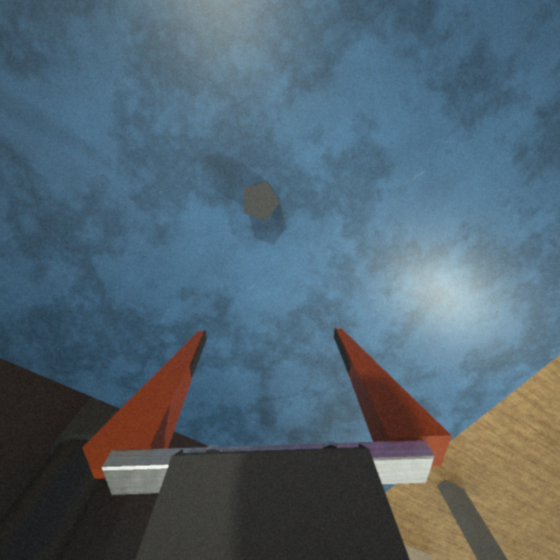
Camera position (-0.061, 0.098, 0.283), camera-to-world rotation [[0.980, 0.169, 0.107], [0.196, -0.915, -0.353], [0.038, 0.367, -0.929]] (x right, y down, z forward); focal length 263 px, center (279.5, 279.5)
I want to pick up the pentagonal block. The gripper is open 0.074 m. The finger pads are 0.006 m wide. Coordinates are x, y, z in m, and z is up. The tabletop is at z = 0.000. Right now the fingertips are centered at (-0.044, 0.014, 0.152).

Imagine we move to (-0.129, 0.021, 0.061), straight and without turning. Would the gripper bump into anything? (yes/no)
no

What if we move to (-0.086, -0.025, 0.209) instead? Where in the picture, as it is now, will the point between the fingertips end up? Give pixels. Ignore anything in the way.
(156, 474)

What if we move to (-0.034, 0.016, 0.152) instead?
(288, 333)

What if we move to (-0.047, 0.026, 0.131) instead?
(269, 298)

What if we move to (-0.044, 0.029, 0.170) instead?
(276, 329)
